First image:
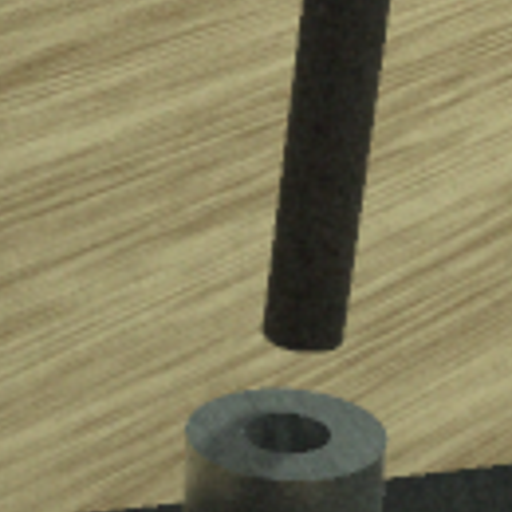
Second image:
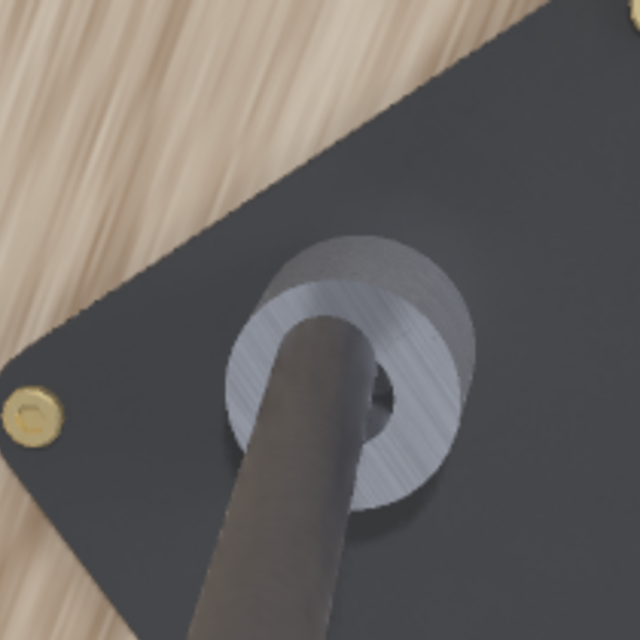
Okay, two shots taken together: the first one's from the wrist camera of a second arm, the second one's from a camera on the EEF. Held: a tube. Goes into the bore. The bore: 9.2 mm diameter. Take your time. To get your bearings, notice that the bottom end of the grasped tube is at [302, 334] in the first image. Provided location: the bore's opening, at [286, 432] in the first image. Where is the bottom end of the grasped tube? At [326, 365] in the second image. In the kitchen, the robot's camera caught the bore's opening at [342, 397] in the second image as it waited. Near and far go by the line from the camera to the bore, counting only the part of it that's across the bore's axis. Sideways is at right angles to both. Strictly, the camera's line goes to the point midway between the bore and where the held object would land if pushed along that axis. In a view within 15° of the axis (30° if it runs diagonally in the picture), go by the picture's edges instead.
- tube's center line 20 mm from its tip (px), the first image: [326, 156]
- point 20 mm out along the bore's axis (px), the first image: [297, 256]
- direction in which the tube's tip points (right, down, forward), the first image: [-0.13, 0.89, 0.44]
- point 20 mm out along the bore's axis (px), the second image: [312, 467]
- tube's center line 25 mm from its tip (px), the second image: [303, 454]
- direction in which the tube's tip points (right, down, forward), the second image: [-0.02, -0.44, 0.90]
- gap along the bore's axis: 0.89 cm
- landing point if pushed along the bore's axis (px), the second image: [339, 337]
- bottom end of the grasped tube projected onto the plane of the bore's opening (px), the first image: [298, 410]

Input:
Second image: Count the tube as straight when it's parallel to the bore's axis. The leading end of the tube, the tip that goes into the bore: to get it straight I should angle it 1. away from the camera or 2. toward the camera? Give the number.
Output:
2

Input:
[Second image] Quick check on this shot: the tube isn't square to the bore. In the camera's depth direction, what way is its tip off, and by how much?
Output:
Away from the camera, 1.8°

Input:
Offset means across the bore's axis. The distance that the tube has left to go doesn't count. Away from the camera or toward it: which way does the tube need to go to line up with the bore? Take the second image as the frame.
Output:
away

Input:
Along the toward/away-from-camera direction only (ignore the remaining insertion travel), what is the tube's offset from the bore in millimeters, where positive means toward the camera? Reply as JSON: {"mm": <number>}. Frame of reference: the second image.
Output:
{"mm": 4.8}

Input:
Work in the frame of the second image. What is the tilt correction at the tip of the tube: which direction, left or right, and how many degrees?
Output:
Right, 3.0°

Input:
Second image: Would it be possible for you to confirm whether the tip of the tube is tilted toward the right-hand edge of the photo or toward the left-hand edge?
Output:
It is tilted toward the left-hand edge.

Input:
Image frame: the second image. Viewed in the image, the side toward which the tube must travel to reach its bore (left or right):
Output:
Right

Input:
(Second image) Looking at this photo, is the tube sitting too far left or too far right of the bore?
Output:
It's sitting too far left.
